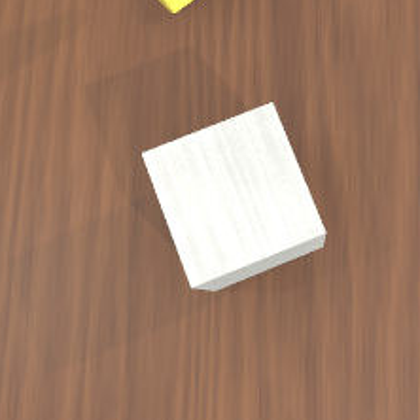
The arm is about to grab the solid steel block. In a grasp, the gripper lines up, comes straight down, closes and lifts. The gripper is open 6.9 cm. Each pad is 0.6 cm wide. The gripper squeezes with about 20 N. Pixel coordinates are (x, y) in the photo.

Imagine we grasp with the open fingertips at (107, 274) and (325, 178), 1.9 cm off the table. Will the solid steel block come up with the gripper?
Yes
